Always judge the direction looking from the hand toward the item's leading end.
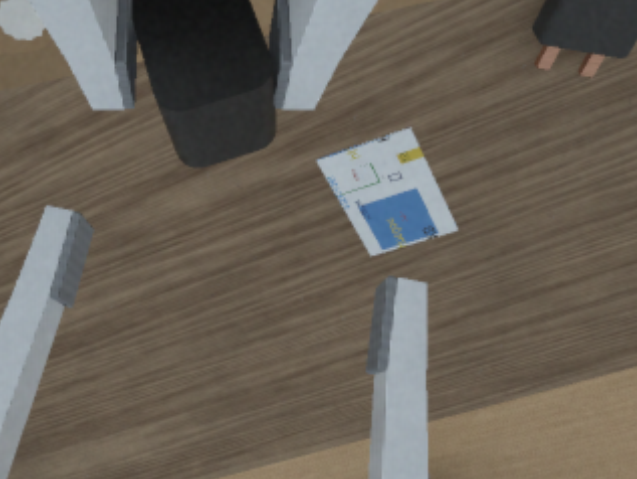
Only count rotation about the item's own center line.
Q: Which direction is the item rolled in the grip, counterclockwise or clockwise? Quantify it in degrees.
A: counterclockwise, 16°

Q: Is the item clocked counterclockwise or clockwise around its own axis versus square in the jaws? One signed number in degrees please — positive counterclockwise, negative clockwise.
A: 16
